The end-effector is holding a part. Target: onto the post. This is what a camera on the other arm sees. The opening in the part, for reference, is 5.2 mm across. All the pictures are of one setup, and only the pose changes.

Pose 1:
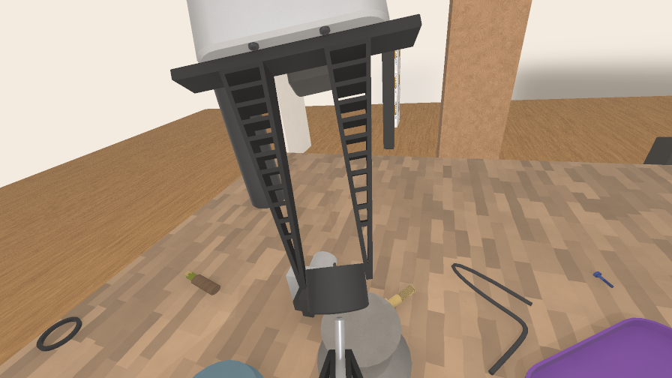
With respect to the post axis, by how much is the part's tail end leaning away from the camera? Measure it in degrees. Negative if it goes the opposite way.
3
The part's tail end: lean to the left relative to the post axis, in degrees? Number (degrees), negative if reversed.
5
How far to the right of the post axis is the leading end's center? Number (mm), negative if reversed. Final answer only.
-0.1
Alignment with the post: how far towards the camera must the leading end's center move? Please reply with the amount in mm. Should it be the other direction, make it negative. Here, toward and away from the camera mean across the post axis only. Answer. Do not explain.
-1.7
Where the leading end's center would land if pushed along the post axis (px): x=339, y=318

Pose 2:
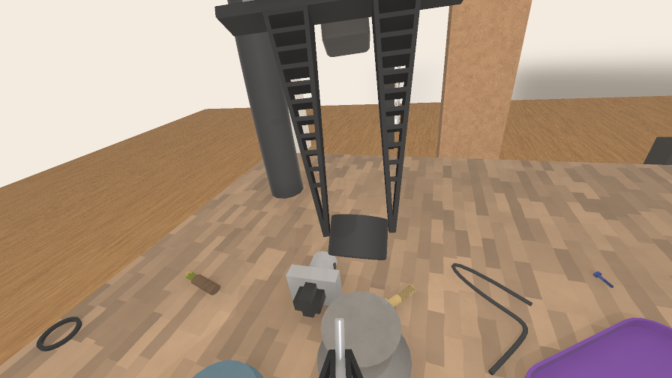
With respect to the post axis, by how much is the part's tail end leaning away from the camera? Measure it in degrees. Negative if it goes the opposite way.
0
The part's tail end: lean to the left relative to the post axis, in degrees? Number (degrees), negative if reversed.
-7
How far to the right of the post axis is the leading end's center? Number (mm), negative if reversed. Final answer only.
9.8
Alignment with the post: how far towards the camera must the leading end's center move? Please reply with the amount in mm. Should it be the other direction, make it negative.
-0.4
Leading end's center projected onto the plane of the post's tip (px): x=359, y=317

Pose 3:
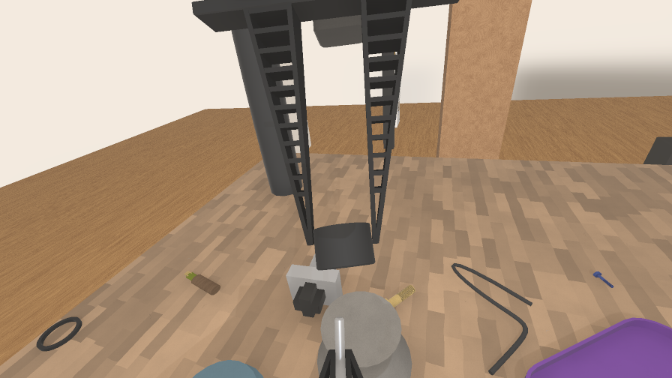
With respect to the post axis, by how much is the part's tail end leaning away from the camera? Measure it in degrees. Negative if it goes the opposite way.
2
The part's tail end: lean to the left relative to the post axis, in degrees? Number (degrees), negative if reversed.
5
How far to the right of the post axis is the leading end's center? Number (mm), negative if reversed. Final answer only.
4.1
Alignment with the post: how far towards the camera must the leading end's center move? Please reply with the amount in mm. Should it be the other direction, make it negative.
-1.3
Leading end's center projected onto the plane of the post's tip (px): x=347, y=318
